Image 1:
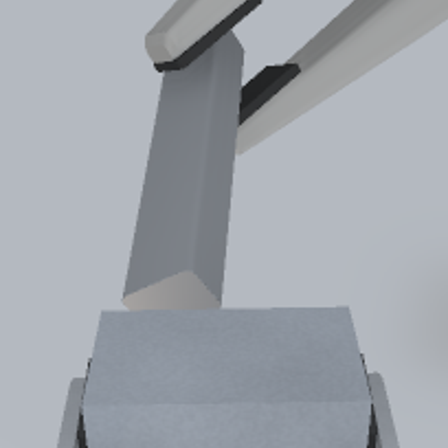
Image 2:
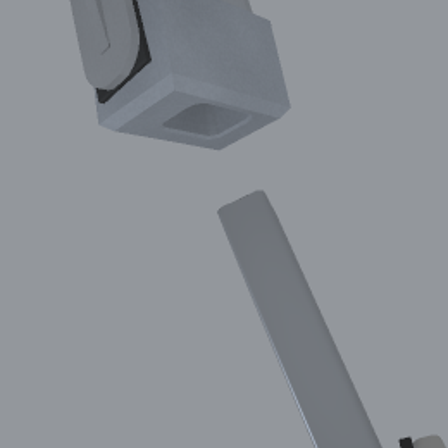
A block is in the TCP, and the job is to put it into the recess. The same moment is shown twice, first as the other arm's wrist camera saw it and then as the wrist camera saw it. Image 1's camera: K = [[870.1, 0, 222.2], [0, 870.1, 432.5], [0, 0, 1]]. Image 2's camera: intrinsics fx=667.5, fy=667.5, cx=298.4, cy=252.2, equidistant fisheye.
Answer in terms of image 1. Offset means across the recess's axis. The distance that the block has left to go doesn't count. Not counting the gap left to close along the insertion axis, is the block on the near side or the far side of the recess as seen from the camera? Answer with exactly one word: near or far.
far

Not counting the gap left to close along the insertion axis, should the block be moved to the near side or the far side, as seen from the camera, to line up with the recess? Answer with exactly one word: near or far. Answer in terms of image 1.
near

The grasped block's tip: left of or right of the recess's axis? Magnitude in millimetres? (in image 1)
Left, 9 mm
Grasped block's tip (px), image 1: [171, 303]
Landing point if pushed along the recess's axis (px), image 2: [230, 129]
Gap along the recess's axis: 21 mm
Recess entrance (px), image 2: [206, 122]
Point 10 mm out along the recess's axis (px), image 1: [219, 330]
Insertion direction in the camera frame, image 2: [-0.22, -0.96, 0.19]
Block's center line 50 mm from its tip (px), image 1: [194, 137]
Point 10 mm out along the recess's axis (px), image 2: [214, 162]

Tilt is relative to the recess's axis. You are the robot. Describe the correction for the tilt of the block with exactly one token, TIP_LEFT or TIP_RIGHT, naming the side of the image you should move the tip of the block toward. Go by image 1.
TIP_RIGHT

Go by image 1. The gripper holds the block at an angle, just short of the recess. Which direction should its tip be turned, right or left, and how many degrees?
Right, 3 degrees
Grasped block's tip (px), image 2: [247, 213]
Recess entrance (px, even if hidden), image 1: [219, 362]
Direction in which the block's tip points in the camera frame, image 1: [-0.07, 0.81, -0.58]

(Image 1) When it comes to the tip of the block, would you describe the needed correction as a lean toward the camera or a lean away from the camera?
Toward

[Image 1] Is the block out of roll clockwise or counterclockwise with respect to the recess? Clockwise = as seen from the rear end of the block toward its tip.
Clockwise

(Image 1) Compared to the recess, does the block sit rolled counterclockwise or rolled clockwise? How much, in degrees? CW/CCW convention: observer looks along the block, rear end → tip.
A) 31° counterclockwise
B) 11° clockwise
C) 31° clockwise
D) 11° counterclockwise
C
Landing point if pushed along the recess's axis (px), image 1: [166, 366]
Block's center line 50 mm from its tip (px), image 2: [334, 413]

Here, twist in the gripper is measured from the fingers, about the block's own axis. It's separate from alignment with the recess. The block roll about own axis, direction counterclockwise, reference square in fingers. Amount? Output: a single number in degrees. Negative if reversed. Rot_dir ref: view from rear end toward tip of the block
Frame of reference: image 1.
1
